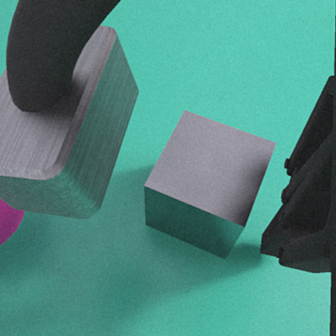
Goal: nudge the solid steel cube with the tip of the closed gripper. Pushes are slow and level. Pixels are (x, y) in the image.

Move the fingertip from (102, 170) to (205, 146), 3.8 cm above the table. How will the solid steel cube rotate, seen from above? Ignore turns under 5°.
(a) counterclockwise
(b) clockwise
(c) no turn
b

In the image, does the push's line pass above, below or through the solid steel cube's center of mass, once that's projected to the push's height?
Above it

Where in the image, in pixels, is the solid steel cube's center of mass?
(205, 187)
